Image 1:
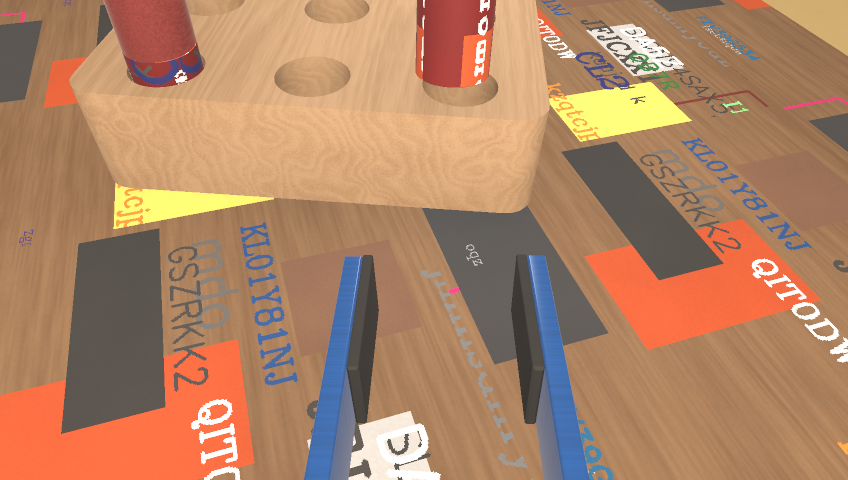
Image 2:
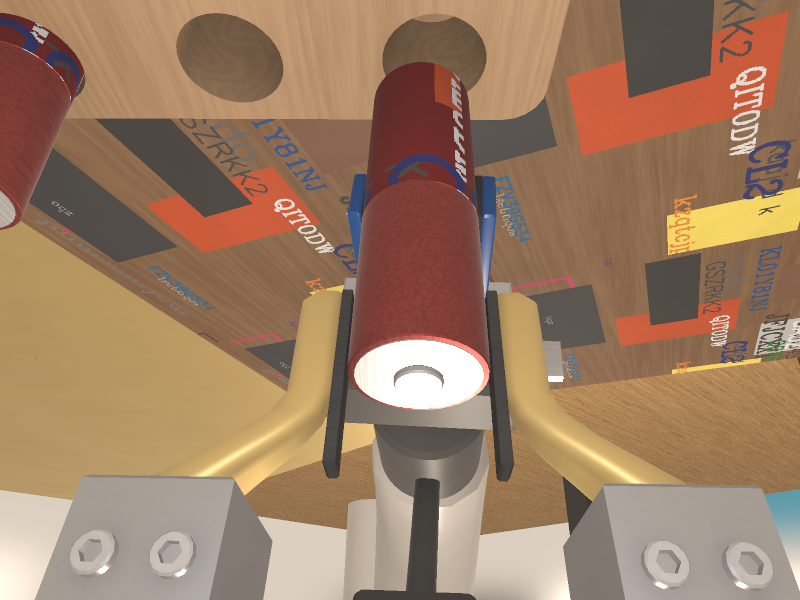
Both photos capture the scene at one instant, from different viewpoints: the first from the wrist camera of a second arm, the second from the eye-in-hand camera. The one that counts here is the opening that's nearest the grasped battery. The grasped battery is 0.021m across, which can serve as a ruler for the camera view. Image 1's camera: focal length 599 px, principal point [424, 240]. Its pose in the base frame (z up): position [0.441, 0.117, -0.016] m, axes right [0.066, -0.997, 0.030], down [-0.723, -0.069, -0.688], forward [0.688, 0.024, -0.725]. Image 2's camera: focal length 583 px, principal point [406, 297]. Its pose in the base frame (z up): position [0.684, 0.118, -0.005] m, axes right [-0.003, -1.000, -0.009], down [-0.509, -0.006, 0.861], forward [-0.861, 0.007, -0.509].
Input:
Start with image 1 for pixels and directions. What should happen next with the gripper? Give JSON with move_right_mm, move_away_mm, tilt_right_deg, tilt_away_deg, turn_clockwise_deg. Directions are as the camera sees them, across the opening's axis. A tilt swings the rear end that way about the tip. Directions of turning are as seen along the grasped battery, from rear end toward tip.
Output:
{"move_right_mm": 2.7, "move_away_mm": 5.8, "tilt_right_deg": 1, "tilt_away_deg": -8, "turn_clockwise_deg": 0}
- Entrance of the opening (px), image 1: [460, 85]
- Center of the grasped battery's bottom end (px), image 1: [452, 73]
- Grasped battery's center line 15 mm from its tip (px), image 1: [455, 20]
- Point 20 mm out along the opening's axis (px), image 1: [465, 21]
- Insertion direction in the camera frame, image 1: [-0.03, 0.69, 0.73]
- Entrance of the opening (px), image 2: [434, 61]
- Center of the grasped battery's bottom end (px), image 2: [421, 105]
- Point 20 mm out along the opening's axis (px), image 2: [435, 126]
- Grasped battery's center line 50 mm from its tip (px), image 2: [419, 274]
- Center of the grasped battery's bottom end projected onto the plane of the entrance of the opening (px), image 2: [421, 83]
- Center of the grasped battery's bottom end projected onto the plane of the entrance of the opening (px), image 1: [450, 95]
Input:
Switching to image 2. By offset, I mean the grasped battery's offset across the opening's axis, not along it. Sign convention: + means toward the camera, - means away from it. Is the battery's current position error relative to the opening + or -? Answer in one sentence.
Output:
The error is -.
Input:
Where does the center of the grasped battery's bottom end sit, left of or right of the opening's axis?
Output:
Left
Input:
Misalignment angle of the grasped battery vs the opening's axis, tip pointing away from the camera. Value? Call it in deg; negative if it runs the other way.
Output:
9
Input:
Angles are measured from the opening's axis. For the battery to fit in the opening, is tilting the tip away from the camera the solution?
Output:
No
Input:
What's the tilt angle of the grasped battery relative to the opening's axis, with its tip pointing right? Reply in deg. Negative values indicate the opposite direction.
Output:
0
